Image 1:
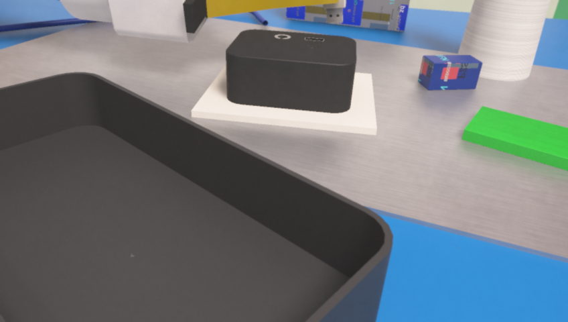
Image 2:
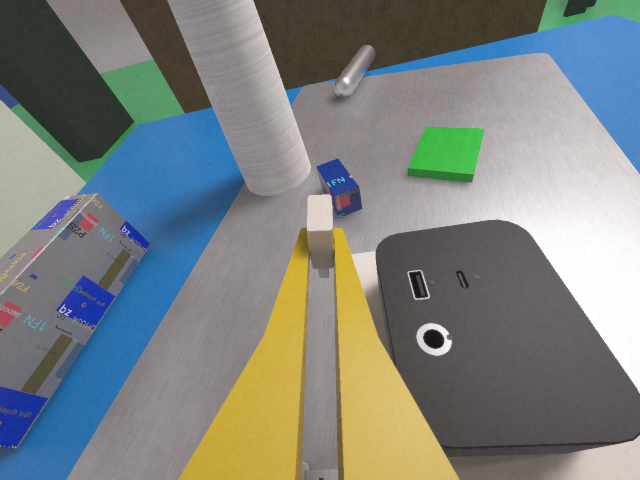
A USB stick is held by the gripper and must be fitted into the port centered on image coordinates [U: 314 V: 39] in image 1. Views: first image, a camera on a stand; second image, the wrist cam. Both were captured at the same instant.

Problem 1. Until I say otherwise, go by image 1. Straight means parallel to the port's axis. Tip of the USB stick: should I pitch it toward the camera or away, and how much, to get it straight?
Toward, 8.9°

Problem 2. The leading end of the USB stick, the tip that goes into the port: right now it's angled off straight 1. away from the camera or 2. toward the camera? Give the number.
1

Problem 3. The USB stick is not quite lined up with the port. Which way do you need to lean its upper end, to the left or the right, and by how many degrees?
To the right, 6.8°

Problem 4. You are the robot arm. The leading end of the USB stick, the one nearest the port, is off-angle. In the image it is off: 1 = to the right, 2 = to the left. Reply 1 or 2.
1

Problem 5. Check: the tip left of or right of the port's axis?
right

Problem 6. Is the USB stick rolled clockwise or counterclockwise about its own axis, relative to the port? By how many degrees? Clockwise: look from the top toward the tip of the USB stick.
clockwise, 1.2°

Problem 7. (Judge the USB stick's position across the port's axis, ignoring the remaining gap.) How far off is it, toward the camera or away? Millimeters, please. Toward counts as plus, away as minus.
-37.5 mm

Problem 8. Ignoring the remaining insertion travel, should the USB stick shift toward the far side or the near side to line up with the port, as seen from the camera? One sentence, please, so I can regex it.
It should shift toward the near side.
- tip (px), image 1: [334, 21]
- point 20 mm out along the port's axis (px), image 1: [316, 9]
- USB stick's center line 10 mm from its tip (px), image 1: [334, 8]
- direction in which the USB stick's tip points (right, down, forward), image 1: [0.09, 0.78, 0.63]
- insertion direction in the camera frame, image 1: [-0.04, 0.86, 0.51]
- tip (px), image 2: [323, 266]
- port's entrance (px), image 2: [418, 284]
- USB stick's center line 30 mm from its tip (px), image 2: [320, 224]
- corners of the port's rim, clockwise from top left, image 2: [408, 272], [420, 270], [428, 297], [415, 298]
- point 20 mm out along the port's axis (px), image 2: [421, 254]
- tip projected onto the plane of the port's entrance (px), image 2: [325, 271]
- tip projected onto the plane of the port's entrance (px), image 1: [334, 27]

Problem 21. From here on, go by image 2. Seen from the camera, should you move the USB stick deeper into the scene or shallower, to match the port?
Shallower

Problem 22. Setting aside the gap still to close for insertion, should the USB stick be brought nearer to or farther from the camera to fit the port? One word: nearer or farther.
nearer
